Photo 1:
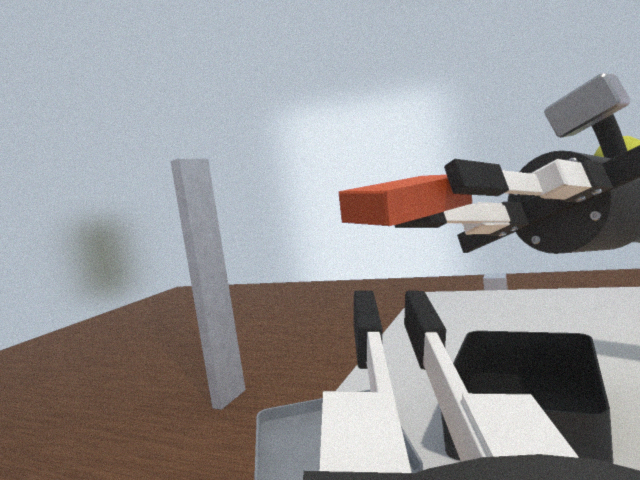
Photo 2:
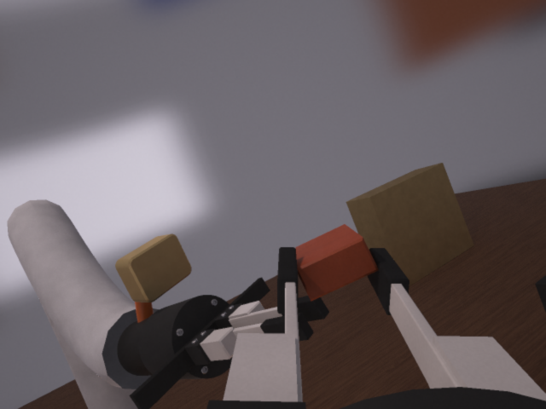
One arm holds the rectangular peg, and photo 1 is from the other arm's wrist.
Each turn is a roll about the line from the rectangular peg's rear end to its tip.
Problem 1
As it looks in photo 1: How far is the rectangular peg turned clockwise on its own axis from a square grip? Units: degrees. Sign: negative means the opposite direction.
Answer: 26.1

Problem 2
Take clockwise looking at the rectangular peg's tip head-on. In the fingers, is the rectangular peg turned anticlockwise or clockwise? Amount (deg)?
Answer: Clockwise, 26.1°

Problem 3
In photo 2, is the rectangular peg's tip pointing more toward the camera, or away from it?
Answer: Away

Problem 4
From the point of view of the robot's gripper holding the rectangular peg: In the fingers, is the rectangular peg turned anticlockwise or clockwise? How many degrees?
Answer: Anticlockwise, 26.1°

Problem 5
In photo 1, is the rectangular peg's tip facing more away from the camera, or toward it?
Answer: Toward

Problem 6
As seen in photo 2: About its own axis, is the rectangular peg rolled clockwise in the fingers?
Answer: No
